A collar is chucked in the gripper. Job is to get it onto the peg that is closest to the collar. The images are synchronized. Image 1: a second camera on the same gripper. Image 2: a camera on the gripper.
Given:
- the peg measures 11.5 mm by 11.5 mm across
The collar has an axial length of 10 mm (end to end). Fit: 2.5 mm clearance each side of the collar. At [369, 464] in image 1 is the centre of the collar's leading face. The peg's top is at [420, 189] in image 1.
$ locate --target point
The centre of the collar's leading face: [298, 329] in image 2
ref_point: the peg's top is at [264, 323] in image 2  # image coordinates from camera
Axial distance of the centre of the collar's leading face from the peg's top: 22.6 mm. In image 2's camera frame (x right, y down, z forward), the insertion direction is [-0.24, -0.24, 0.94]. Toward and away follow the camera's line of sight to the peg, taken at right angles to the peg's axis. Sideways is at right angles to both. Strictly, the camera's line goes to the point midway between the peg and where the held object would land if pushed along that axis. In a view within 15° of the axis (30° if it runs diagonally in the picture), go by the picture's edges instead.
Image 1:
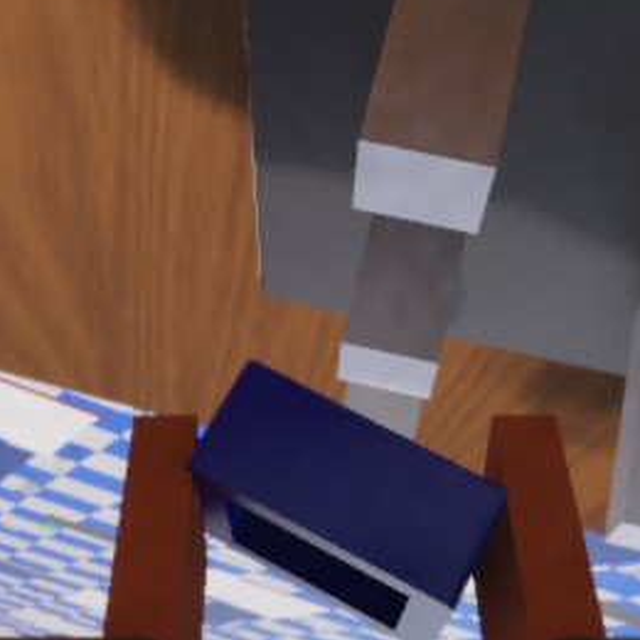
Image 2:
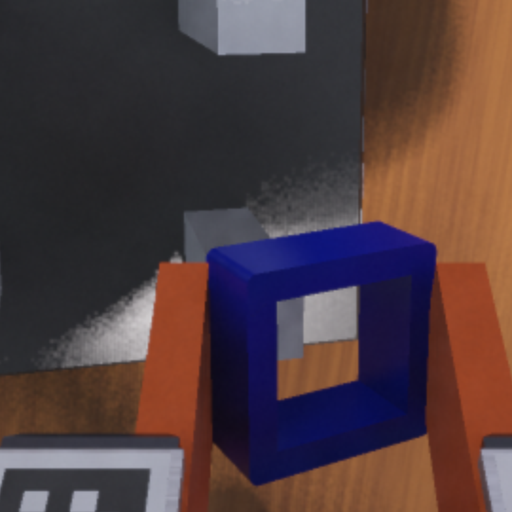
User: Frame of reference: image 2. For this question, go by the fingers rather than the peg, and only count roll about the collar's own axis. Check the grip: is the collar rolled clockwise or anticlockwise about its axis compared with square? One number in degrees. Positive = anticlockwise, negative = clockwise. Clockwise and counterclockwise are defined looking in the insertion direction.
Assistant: 0

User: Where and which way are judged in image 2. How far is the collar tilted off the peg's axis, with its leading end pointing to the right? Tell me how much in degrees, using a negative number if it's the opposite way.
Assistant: -14

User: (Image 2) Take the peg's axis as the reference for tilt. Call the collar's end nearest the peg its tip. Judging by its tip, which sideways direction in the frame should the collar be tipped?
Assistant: Right

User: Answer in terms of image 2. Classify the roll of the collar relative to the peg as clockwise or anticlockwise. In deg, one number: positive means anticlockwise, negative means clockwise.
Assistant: 0

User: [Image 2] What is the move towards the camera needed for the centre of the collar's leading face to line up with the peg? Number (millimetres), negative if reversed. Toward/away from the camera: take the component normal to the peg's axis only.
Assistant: -8

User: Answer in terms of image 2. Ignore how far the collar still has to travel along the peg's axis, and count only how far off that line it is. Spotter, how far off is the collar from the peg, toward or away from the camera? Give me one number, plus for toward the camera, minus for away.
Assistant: +8 mm
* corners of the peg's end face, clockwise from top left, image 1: [358, 139], [496, 168], [476, 234], [352, 207]
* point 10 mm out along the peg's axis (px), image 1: [397, 290]
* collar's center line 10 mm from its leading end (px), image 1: [313, 566]
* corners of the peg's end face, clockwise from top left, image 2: [222, 288], [304, 281], [303, 357], [224, 365]
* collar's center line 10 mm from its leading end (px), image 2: [345, 361]
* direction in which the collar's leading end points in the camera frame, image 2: [-0.48, -0.21, 0.85]
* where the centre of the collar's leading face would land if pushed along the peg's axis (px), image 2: [257, 266]
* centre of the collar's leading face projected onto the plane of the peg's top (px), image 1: [420, 237]
